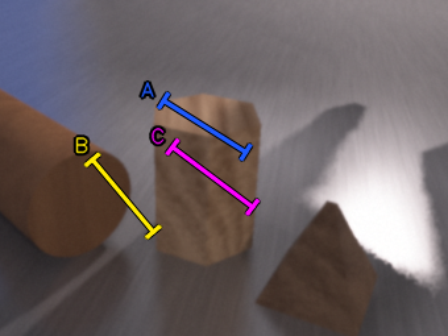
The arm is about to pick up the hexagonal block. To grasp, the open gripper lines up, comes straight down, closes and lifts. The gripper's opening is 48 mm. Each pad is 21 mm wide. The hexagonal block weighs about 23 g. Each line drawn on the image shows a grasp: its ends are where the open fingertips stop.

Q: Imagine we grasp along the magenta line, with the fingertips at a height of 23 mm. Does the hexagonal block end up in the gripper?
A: Yes
